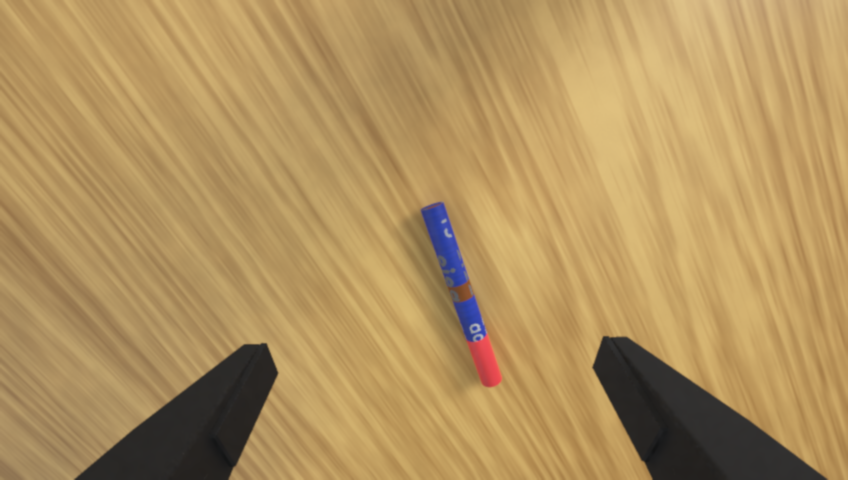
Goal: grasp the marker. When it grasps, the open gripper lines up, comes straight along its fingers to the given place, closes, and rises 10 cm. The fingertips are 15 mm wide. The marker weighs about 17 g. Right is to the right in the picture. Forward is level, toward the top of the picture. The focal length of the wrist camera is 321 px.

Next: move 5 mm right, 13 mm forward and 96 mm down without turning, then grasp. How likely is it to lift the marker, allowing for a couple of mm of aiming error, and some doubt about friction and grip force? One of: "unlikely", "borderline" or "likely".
unlikely

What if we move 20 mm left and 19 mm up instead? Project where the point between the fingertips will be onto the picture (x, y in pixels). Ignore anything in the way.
[361, 396]

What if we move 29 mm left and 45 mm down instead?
[369, 296]

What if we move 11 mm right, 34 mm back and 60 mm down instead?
[452, 342]

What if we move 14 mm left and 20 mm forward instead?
[389, 298]
